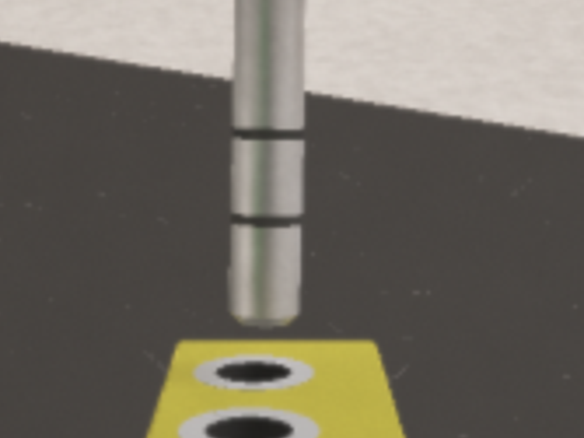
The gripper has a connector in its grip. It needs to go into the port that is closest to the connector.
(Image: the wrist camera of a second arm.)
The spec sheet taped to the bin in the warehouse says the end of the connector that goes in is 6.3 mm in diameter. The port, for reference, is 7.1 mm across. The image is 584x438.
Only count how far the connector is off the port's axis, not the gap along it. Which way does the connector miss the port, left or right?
right
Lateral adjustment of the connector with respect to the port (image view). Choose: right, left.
Left
